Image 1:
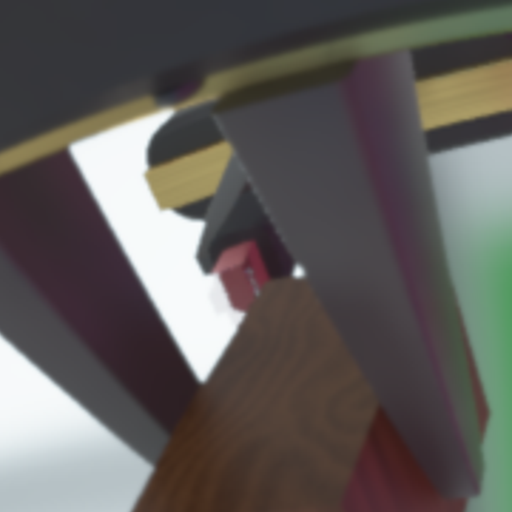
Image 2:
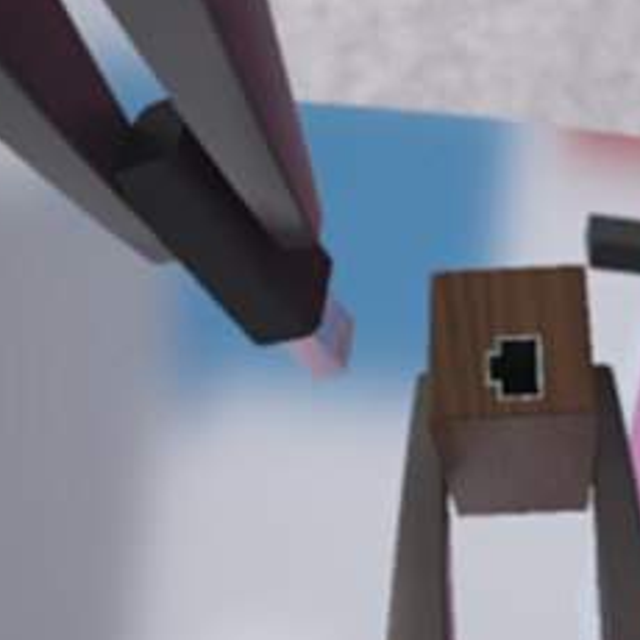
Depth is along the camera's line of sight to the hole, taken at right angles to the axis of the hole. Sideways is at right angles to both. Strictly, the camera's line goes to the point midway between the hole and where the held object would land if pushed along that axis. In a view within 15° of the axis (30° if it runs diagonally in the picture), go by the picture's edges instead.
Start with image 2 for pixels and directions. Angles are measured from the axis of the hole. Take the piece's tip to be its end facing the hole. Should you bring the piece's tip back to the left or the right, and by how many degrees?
The left, 14°

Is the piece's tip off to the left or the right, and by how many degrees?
The right, 14°

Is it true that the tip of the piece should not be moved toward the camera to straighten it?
Yes

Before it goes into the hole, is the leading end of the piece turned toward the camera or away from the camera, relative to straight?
toward

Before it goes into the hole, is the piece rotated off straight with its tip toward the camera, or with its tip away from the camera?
It's rotated with its tip toward the camera.

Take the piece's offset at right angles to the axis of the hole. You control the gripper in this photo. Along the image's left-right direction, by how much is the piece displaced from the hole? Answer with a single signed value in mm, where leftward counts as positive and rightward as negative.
+32.4 mm

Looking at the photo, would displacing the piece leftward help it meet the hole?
No
